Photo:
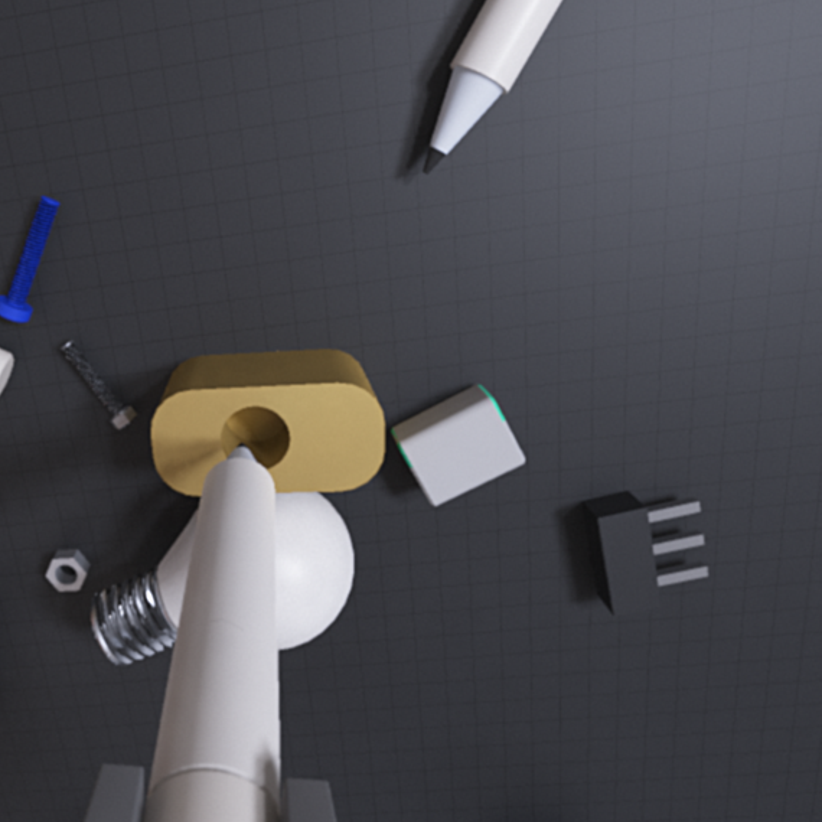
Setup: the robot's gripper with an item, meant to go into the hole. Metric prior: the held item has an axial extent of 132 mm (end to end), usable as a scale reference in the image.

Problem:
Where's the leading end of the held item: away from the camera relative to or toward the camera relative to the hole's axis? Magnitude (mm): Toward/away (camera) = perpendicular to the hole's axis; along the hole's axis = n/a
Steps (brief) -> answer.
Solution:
Leading end at (242, 445), hole at (255, 439)
Gap along the axis ≈ 6.7 mm
Pushed straight in, it lands at (242, 437)
Its miss has a component of 1.5 px toward the camera
Scale that way ≈ 3.34 px/mm
Offset = 1.5 / 3.34 = 0.4 mm
Final answer: toward, 0.4 mm
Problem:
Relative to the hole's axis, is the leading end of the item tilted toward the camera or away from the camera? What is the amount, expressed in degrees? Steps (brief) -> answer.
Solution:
If it were straight, the item would be seen about 21° from end-on
It's seen about 23° from end-on
Its tail end leans 23 - 21 = 2° away from the camera, so its leading end points toward the camera
Final answer: toward, 2 degrees
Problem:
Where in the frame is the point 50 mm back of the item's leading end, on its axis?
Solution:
(234, 539)
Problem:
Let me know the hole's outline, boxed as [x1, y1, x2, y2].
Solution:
[220, 406, 290, 471]
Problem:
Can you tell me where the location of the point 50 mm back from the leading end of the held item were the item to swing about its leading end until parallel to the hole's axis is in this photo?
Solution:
(235, 531)
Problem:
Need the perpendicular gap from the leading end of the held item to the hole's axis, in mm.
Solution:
3.6 mm
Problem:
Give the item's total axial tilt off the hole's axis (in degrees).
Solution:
2 degrees
